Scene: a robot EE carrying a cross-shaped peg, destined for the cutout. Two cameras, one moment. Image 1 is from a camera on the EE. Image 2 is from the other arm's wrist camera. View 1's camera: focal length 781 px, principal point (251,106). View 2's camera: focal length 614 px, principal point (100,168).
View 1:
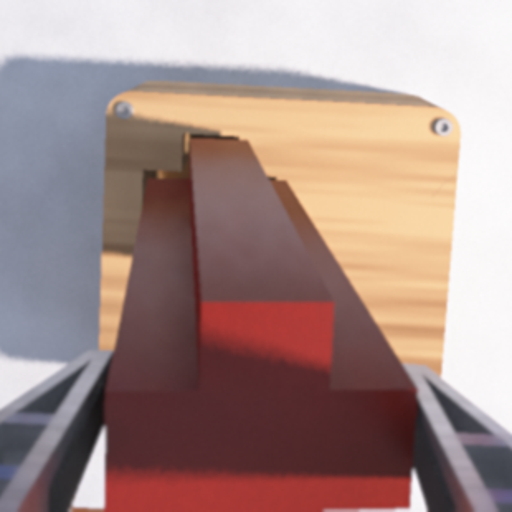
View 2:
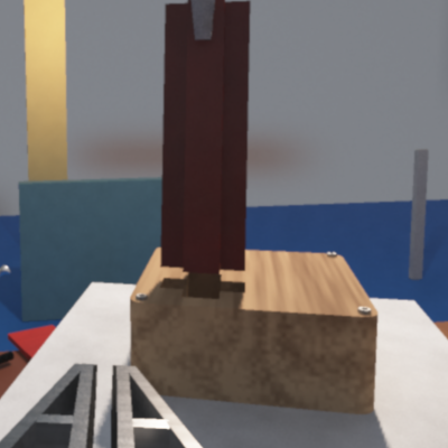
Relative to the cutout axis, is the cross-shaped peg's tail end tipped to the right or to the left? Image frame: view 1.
Right
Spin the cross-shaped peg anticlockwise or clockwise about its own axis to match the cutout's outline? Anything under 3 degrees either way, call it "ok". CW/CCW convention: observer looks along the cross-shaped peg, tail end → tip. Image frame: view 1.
ok
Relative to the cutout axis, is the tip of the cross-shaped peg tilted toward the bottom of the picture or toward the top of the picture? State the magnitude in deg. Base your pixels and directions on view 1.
Up, 1 degree
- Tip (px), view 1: (216,207)
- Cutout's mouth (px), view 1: (208,200)
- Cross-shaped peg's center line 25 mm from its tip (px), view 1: (221,232)
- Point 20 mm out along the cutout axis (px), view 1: (202,218)
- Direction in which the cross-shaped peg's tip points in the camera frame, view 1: [-0.09, -0.12, 0.99]
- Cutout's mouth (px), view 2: (202,284)
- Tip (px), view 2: (202,266)
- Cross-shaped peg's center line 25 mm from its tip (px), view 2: (203,213)
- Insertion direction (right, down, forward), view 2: [0.01, 0.99, 0.11]
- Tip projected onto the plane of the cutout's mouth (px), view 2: (202,283)
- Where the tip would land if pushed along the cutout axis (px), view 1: (218,200)
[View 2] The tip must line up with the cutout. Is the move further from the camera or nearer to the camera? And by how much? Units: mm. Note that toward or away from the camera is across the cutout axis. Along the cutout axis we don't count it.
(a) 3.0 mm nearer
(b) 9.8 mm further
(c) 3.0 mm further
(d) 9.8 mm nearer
a
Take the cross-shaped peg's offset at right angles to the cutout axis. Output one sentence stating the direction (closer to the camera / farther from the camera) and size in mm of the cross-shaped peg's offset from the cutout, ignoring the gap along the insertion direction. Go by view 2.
The cross-shaped peg is 3.0 mm farther from the camera.
